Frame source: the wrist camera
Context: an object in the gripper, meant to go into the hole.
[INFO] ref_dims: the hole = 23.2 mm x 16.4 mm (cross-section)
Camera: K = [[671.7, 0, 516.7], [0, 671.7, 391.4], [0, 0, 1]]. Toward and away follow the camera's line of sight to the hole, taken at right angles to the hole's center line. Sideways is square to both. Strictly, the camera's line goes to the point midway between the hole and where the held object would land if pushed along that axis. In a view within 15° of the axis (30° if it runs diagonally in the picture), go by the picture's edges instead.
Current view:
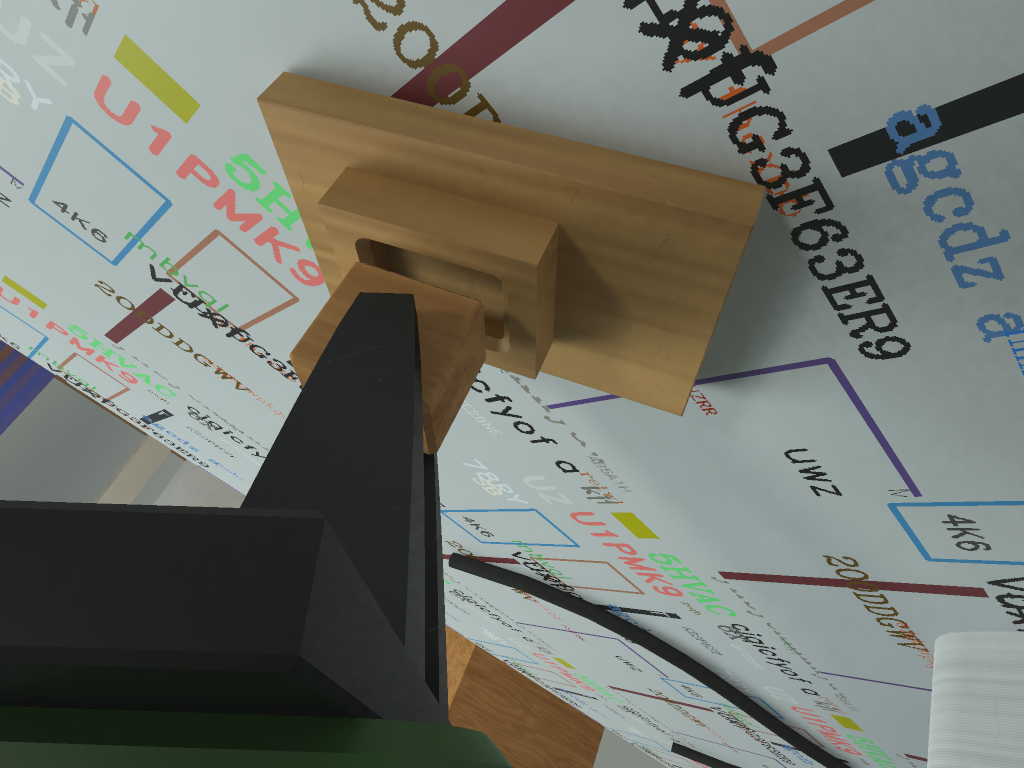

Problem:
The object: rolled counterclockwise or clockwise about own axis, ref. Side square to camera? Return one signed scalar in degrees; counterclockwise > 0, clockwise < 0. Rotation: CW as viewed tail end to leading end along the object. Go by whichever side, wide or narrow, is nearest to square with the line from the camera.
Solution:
24

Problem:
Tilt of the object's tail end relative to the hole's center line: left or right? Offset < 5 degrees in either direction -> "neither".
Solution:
neither

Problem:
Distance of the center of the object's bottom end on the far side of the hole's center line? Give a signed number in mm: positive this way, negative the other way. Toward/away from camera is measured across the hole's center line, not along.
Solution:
1

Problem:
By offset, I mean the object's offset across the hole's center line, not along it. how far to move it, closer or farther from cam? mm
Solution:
closer, 1 mm

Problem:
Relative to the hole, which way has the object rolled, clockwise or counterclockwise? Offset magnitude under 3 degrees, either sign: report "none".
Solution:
none

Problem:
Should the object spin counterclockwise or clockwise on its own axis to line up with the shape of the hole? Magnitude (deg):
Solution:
2 degrees counterclockwise
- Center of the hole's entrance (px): [434, 298]
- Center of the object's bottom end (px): [424, 308]
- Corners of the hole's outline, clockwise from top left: [362, 244], [497, 283], [501, 348], [381, 310]
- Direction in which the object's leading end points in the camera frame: [0.37, -0.78, 0.50]
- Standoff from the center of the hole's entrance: 2 mm
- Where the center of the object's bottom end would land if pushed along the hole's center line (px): [430, 299]
